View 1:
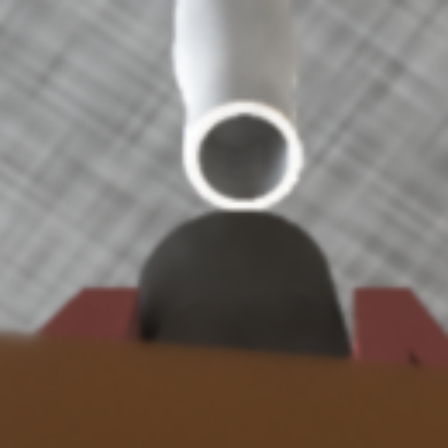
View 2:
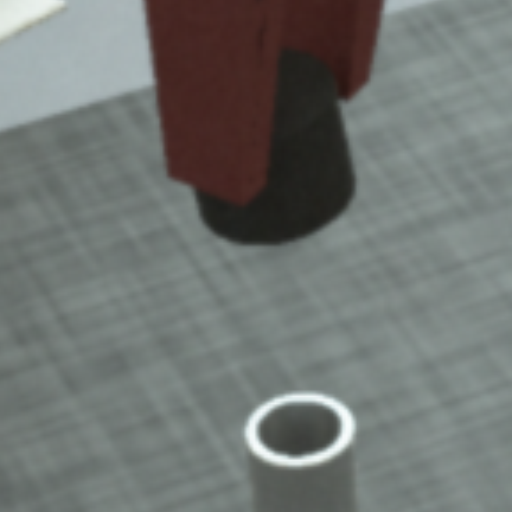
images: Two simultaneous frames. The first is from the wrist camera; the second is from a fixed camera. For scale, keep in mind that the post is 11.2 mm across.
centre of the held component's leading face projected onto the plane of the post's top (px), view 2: (296,416)
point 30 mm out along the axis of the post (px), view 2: (280,197)
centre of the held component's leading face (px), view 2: (278,196)

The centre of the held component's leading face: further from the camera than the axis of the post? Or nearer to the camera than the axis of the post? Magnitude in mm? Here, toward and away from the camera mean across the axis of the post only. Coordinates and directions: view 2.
further, 2 mm

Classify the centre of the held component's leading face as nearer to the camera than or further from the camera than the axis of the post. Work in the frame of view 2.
further
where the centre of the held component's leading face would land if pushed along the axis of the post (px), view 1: (229,170)
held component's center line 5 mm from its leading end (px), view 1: (240,325)
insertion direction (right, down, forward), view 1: [-0.06, -0.27, 0.96]
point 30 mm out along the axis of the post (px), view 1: (253,286)
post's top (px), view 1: (244,157)
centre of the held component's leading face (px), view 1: (234,293)
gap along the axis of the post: 29 mm
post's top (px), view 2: (299,428)

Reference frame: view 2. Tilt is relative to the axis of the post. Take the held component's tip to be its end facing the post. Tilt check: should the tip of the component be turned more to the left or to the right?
left

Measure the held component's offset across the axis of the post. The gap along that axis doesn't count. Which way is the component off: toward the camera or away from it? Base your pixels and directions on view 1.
Away from the camera, 1 mm.

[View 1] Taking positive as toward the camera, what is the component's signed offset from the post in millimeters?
-1 mm
